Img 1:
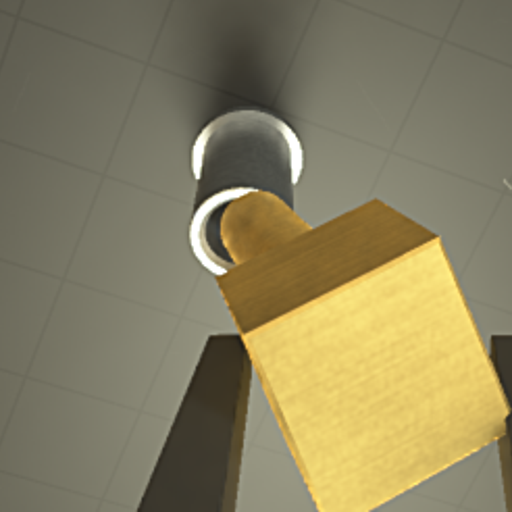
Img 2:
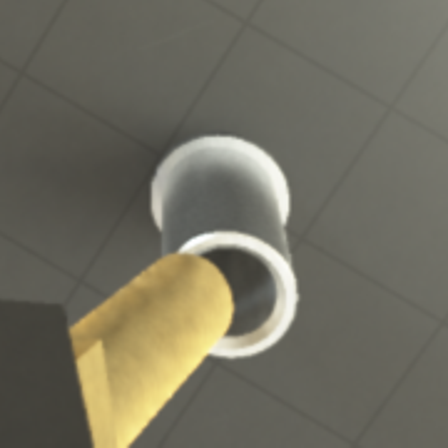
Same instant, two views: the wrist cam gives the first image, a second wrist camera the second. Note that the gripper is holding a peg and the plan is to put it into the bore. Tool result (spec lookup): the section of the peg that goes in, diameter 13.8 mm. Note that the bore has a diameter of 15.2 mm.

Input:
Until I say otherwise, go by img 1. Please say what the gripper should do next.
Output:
Swing the peg's tail end 9° left and 20° to the far side, pivoting on its leading end. Shift the peg 0.0027 m left and 0.0073 m to the far side. Then slide it straight in.
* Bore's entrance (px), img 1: (242, 235)
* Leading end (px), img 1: (256, 226)
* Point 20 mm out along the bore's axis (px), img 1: (238, 292)
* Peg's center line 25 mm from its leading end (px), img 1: (279, 255)
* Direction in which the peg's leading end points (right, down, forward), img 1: [-0.24, 0.01, 0.97]
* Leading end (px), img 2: (186, 300)
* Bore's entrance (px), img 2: (228, 296)
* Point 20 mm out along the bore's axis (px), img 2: (235, 372)
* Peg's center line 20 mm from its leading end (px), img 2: (144, 340)
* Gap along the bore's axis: 0.0089 m
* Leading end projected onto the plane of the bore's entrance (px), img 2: (186, 270)
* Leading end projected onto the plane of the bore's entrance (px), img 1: (257, 203)
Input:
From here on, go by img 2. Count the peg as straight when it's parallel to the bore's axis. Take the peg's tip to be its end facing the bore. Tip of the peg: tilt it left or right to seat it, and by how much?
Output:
Left by 16°
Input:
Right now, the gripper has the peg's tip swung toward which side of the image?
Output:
Right
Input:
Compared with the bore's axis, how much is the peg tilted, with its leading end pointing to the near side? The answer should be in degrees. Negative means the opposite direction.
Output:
-15
